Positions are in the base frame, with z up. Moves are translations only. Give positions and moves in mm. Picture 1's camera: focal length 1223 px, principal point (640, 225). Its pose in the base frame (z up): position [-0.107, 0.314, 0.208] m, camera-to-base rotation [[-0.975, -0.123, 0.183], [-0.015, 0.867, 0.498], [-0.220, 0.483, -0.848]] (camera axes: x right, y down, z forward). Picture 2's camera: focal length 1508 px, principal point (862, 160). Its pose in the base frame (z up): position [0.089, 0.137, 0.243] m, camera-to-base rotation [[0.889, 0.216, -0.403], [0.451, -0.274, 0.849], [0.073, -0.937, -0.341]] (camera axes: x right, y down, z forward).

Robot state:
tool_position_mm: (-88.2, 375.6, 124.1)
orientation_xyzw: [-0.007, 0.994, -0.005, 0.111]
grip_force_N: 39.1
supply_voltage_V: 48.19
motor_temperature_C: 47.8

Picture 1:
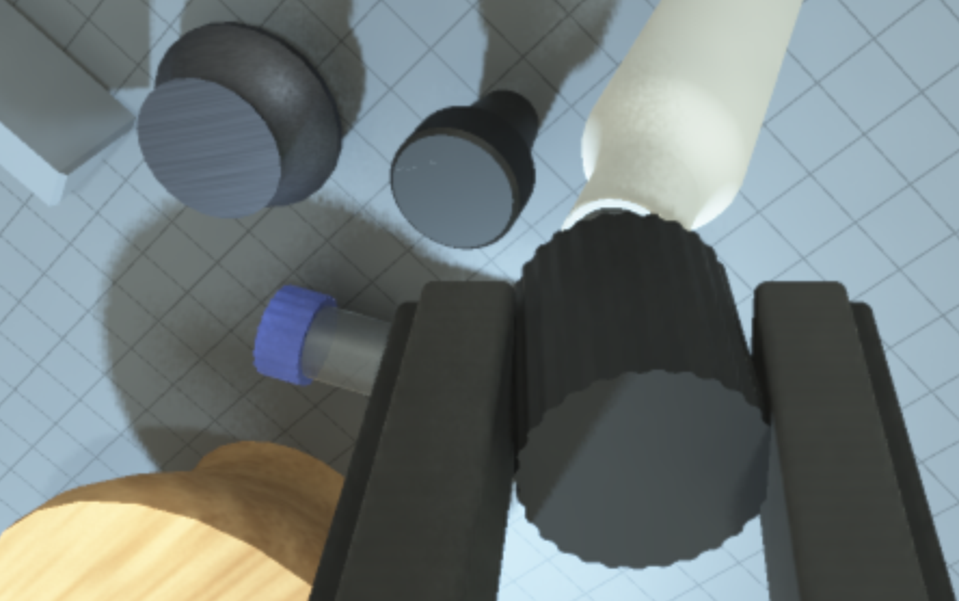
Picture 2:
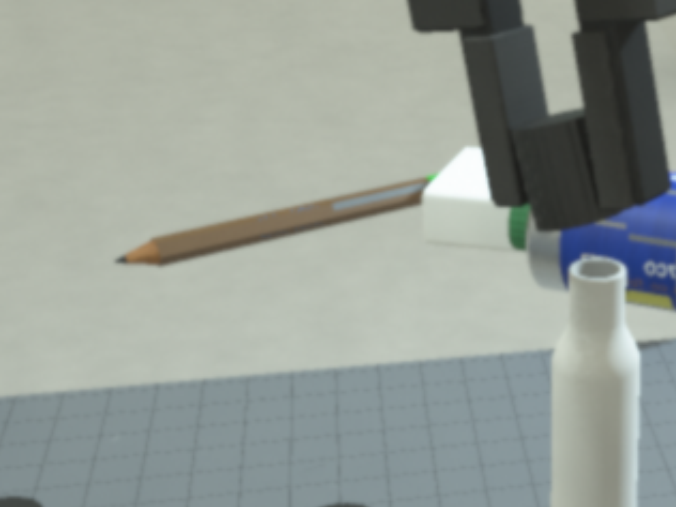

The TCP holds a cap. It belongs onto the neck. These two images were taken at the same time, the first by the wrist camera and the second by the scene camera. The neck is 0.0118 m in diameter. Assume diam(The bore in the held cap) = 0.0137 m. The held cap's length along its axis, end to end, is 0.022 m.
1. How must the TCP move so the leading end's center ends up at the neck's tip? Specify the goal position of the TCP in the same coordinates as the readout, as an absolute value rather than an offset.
(-85.1, 377.0, 112.8)
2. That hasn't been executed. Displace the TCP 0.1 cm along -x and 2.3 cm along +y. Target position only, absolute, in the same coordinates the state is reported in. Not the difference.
(-89.2, 398.6, 124.1)
